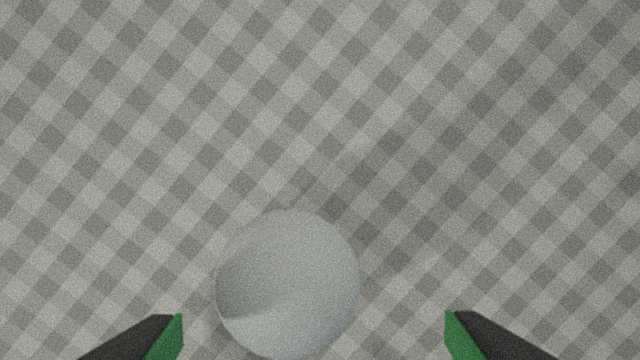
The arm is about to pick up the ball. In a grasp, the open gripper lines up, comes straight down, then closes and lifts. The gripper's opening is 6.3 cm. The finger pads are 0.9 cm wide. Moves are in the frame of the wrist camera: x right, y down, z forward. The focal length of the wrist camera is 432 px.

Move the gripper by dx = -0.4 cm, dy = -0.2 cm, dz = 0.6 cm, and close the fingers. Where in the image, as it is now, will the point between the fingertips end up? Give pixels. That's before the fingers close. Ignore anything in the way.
[297, 311]

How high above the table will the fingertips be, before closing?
2.9 cm

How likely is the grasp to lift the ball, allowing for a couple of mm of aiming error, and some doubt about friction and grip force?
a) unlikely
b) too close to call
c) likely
b
